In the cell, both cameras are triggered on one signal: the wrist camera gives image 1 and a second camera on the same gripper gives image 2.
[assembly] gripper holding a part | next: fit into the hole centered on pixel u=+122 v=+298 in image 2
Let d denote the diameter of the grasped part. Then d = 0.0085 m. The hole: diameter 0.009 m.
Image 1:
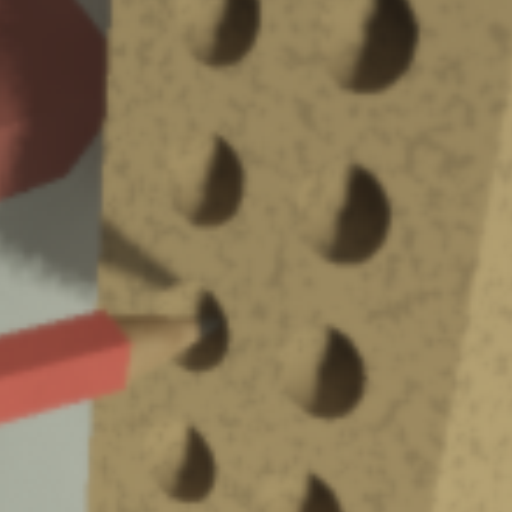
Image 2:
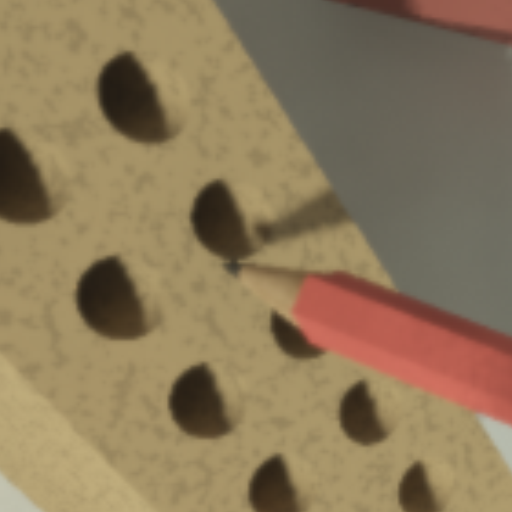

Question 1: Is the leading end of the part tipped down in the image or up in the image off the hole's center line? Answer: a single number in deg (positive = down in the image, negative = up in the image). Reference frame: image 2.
-3
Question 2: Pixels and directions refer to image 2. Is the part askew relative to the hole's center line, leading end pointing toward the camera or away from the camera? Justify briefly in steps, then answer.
Leading end at (225, 265)
30 mm back along its center line: (429, 348)
If it were straight, that would be at (411, 323)
The difference has a component of 26.7 px away from the camera
At about 8.49 px/mm, that's 26.7 / 8.49 = 3.1 mm
Its tail end leans asin(3.1 / 30) = 6° that way, so its leading end points toward the camera
So: toward
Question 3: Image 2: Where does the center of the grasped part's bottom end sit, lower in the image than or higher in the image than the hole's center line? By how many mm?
higher, 6.9 mm
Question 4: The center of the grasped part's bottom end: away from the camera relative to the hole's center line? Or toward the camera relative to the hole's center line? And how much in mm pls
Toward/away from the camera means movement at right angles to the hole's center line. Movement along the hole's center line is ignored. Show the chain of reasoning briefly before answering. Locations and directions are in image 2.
Image 2: leading end at (225, 265), hole at (122, 298)
Image 1: leading end at (216, 322), hole at (321, 371)
Let g be the gap along the axis, d the offset away from image 2's camera, and s the offset downward in image 2
s ≈ -6.9 mm
In image 2 it looks 7.5 mm out along the axis: 0.5 g + 0.86 d + 0.04 s = 7.5
In image 1 it looks 6.0 mm out along the axis: 0.67 g - 0.05 d - 0.74 s = 6.0
Solving: g = 1.9 mm, d = 7.9 mm
So: away, 7.9 mm
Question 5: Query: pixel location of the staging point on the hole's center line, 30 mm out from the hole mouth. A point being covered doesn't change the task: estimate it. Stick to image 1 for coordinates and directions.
(76, 484)
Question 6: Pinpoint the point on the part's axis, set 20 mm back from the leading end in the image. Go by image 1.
(58, 364)
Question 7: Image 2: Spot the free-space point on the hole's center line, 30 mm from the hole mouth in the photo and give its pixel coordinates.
(308, 362)
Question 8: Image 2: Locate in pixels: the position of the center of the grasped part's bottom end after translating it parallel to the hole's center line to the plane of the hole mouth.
(213, 261)
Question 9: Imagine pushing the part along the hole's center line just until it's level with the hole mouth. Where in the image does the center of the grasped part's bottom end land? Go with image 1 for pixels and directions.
(231, 316)
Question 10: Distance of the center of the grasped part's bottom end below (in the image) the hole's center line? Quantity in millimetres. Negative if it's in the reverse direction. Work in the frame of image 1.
-8.0
